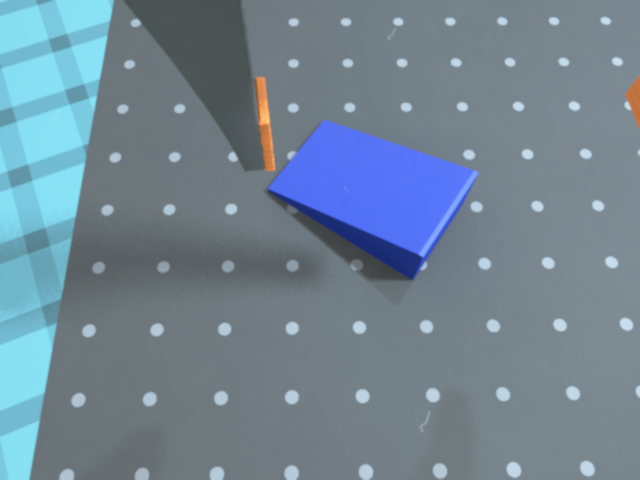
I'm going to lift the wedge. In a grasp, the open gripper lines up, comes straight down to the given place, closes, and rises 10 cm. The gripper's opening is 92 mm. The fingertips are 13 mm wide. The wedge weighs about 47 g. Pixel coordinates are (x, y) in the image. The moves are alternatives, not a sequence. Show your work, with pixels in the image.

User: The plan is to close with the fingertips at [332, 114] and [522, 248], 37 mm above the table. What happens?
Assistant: Way in: clear.
Between the pads: nothing. They close 11 mm short of it.
Answer: The fingers miss it, and close on air.

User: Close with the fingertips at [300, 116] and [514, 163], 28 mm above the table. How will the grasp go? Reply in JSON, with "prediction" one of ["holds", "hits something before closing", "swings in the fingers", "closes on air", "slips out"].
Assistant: Way in: clear.
Between the pads: nothing. They close 2 mm short of it.
Answer: {"prediction": "closes on air"}
